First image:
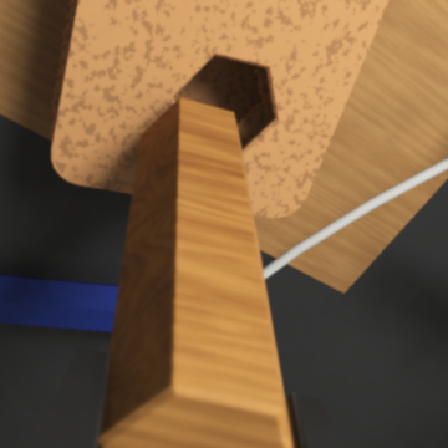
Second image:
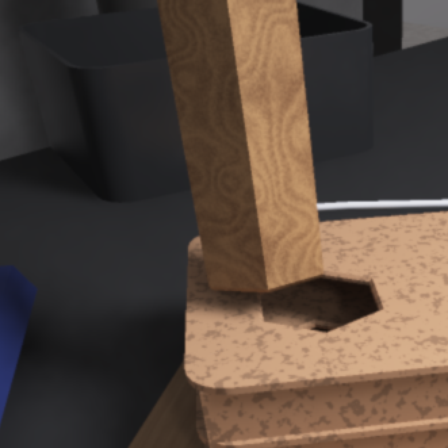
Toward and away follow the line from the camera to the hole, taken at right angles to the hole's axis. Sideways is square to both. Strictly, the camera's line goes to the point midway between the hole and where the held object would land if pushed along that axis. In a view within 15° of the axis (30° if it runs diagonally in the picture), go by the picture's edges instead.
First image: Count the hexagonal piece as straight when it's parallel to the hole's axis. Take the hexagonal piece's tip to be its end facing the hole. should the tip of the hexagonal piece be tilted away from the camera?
no
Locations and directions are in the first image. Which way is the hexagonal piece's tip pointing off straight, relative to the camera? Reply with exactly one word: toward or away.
away
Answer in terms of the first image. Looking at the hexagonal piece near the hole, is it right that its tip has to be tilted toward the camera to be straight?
Yes
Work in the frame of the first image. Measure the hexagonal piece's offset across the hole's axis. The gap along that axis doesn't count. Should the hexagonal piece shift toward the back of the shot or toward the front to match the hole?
Toward the front
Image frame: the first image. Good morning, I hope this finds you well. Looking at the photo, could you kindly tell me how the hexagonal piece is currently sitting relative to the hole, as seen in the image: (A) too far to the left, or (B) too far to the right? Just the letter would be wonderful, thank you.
A
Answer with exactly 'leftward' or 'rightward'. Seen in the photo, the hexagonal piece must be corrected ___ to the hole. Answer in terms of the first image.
rightward
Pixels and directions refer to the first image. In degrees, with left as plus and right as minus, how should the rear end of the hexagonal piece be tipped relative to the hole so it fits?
-9°
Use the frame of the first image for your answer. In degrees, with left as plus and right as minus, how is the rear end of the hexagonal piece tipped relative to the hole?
+9°
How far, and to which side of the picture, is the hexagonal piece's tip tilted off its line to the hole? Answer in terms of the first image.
9° to the right
